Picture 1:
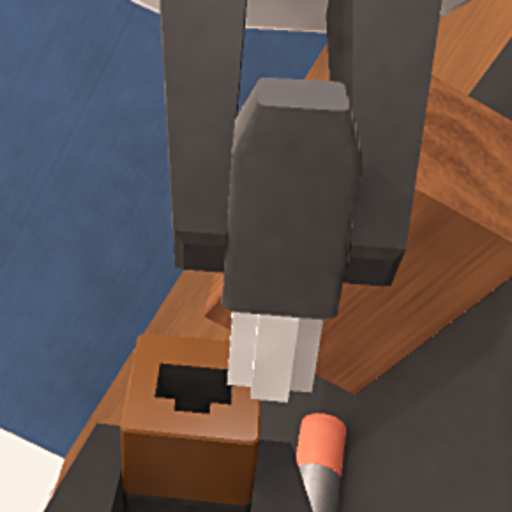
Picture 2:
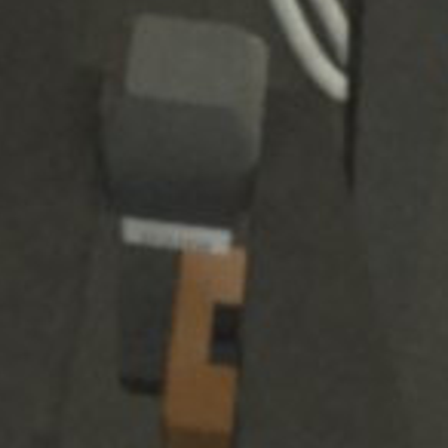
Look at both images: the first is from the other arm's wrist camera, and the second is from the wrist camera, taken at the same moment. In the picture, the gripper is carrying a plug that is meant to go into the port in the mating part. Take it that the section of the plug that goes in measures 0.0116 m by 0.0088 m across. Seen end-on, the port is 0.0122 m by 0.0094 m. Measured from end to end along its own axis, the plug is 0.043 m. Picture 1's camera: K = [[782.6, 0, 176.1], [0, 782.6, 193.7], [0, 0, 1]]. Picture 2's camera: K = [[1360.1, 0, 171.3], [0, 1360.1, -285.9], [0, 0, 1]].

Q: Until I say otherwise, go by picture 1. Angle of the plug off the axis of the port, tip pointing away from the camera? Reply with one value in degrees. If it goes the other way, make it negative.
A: -3.6
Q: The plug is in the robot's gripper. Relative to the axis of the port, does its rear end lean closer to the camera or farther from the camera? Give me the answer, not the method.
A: Farther
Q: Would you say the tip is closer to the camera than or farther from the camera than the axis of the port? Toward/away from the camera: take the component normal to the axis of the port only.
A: Closer
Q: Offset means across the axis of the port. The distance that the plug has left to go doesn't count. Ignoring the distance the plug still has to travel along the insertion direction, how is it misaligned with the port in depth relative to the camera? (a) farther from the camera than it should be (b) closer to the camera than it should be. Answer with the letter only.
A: b
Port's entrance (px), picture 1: (194, 383)
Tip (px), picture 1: (269, 372)
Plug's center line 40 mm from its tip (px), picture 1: (299, 119)
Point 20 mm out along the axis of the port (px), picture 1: (199, 291)
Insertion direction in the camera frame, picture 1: [-0.02, 0.81, 0.58]
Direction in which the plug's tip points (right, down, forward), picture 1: [-0.02, 0.85, 0.53]
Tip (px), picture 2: (179, 218)
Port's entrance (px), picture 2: (262, 338)
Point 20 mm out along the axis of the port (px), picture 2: (274, 277)
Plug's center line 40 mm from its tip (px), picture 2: (184, 74)
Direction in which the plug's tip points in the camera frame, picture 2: [-0.01, 0.62, 0.79]
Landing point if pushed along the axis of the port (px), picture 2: (177, 260)
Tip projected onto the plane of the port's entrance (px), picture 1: (261, 430)
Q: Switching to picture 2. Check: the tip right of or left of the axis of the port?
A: Left
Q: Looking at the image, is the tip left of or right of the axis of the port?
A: Left
